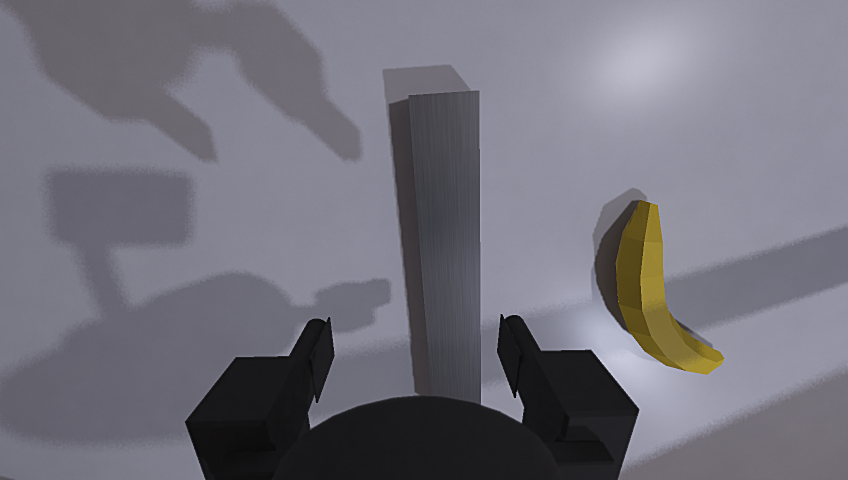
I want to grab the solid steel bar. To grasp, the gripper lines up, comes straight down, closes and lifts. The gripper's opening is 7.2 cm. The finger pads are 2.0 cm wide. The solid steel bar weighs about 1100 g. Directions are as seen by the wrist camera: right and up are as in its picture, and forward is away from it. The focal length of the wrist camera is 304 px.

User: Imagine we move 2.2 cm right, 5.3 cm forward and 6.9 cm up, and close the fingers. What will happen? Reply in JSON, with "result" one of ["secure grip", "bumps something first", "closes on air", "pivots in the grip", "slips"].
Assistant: {"result": "pivots in the grip"}

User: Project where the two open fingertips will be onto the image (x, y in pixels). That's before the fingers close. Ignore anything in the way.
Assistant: (395, 195) and (513, 194)

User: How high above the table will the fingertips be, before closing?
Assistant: 0.9 cm
